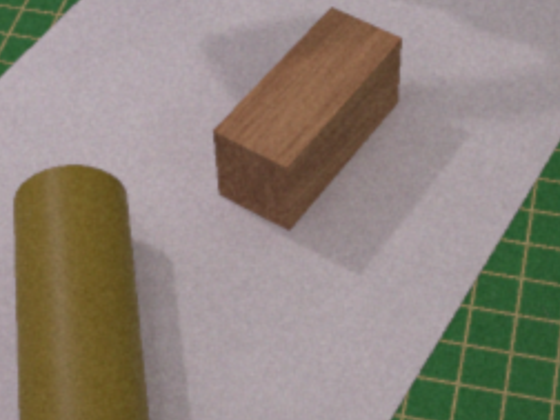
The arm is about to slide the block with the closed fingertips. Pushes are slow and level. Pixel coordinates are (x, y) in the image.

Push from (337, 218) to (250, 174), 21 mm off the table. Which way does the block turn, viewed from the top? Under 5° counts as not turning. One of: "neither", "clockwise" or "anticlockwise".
clockwise
